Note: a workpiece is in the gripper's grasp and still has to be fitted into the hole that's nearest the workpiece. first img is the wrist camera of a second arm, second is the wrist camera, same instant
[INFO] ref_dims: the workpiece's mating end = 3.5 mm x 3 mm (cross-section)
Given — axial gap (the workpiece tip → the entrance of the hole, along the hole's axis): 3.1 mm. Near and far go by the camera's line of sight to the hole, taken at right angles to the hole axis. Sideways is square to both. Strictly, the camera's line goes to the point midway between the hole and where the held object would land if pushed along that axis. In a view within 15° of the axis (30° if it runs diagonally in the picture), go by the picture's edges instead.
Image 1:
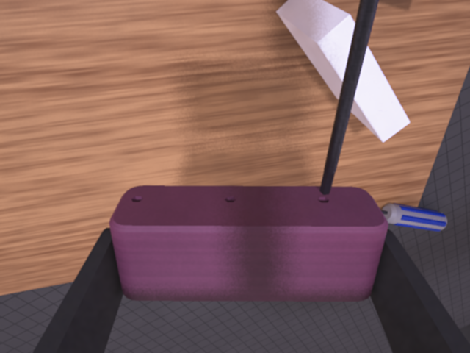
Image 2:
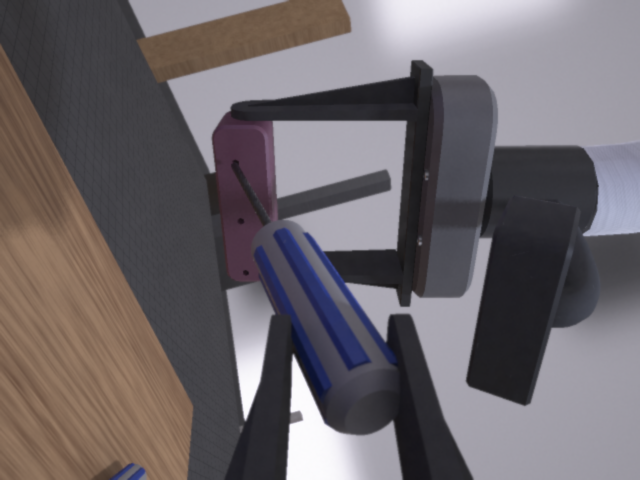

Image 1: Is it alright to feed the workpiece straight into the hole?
No. Swing the workpiece's tail end 3° left and 20° to the far side, pivoting on its tip. Then guide it straight in.
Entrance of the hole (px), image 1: (323, 199)
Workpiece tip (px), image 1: (324, 191)
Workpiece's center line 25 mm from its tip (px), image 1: (339, 130)
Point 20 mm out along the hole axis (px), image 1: (331, 140)
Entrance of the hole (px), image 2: (235, 163)
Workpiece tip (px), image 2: (234, 165)
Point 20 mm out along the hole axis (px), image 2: (228, 179)
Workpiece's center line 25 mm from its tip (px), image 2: (246, 187)
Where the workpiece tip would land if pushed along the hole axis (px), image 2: (235, 163)
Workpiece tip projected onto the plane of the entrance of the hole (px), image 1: (323, 199)
